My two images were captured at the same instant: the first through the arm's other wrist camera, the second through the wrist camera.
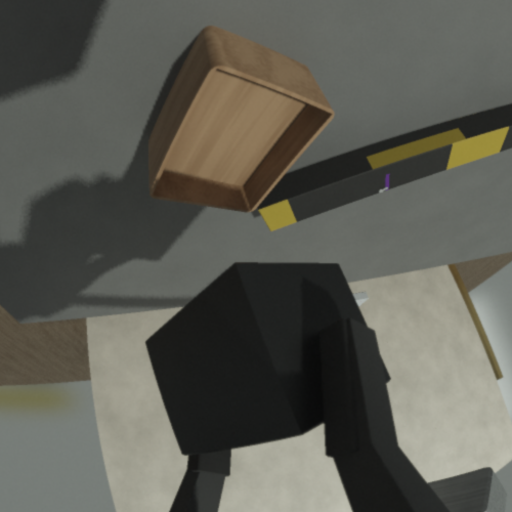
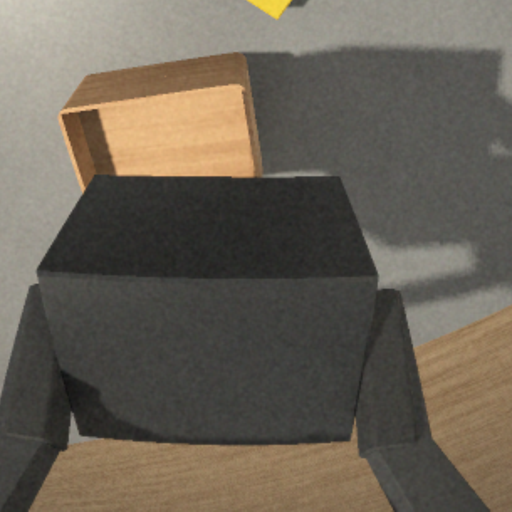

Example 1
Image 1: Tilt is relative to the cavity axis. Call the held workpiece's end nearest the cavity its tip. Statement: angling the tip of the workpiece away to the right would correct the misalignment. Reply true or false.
true

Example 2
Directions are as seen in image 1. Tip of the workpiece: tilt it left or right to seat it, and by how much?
Right by 6°

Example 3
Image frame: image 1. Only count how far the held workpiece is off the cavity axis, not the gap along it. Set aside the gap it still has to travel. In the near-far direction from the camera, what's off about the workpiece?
It's too far from the camera.

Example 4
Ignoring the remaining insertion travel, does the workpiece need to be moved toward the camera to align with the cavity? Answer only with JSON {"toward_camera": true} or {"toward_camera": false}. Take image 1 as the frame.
{"toward_camera": true}

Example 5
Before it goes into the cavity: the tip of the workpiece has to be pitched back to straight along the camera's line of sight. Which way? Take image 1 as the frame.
Away from the lens

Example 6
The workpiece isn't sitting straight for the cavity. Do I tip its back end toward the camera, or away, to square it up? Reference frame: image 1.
Toward

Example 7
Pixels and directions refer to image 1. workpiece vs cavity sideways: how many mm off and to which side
11 mm, left

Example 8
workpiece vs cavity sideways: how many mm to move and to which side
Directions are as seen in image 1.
11 mm, right
